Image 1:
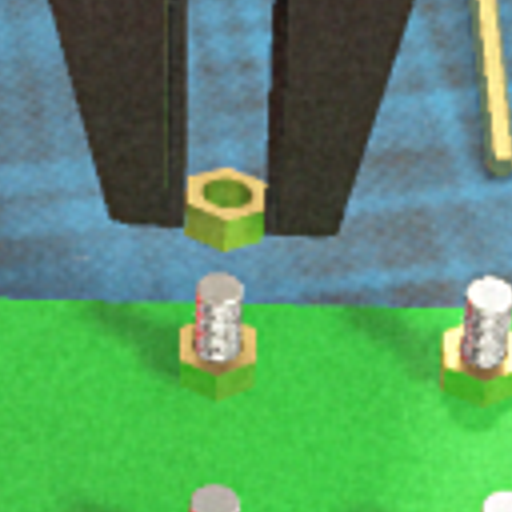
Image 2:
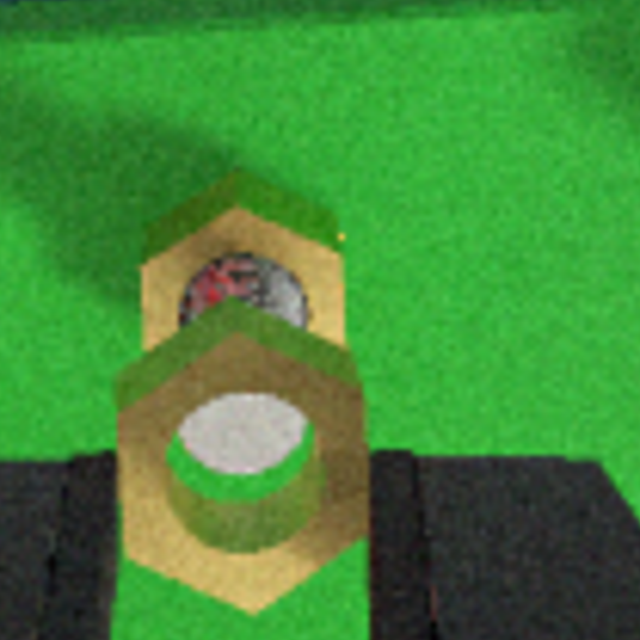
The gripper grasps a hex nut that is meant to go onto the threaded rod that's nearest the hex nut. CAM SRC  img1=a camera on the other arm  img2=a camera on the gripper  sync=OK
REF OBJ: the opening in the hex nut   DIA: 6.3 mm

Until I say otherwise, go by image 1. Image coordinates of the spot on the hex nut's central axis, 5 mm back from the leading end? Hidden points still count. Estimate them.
(227, 194)
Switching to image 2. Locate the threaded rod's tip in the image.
(239, 416)
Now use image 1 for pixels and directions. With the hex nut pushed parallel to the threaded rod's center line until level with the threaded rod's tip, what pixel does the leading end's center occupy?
(222, 269)
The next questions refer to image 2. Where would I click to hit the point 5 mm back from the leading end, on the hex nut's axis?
(245, 472)
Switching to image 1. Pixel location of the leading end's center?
(223, 227)
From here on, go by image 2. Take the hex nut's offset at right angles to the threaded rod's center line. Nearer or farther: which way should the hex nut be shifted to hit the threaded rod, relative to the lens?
Farther
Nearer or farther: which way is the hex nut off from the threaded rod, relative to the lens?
Nearer
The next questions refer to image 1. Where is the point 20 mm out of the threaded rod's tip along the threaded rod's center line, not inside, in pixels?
(221, 169)
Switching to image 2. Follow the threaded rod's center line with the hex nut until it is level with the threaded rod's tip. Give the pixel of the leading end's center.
(242, 344)
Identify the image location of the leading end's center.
(238, 426)
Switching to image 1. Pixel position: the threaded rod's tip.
(218, 288)
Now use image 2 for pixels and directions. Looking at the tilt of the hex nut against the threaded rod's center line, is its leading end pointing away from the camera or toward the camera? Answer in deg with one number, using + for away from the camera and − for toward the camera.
8
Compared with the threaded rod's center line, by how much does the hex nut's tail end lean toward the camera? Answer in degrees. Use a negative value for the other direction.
8
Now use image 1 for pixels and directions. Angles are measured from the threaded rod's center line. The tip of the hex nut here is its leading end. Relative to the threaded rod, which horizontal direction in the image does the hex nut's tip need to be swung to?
Right
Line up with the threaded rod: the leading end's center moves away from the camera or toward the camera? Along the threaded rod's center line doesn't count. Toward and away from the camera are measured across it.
Toward
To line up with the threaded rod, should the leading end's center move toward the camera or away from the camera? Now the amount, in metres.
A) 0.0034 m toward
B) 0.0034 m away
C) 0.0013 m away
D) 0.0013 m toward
A
